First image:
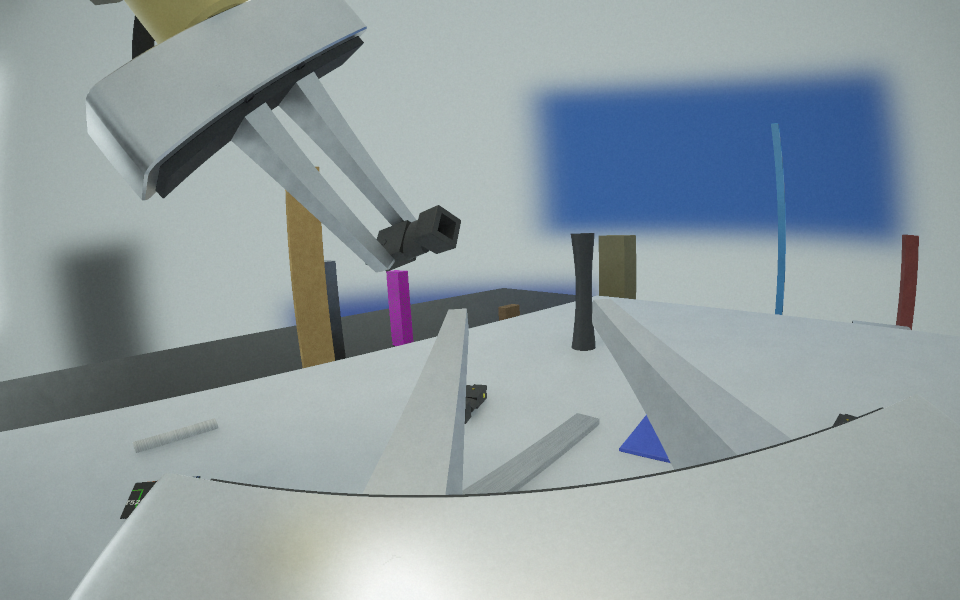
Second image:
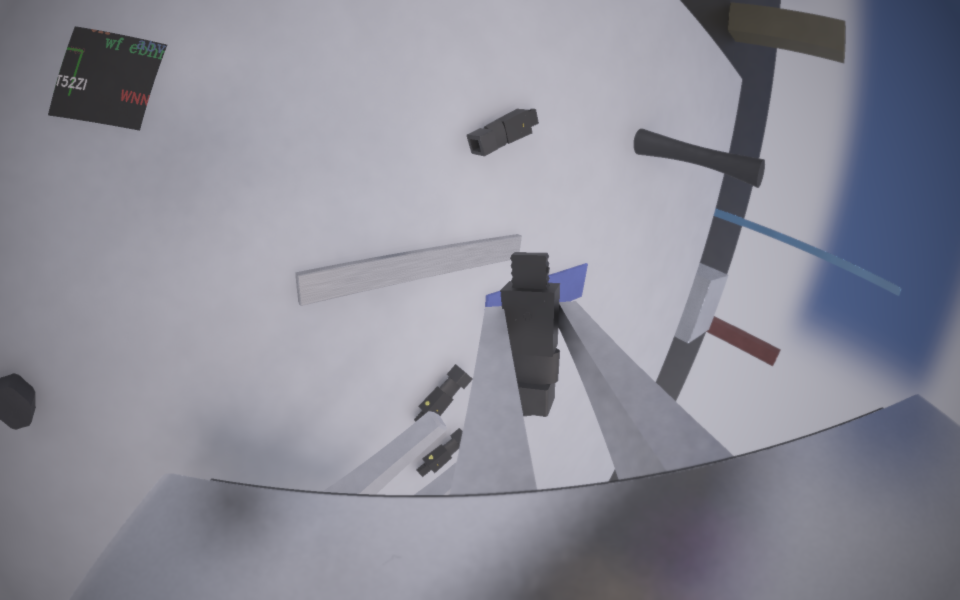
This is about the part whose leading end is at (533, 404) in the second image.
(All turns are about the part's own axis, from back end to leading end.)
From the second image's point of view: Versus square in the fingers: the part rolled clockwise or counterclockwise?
Clockwise
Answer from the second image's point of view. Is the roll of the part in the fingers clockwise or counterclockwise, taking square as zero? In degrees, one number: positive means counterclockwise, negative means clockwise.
-21.0
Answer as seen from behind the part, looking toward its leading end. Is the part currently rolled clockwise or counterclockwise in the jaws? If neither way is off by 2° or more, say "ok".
Clockwise
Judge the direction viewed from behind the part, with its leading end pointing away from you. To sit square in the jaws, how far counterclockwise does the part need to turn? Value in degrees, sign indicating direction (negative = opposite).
21.0
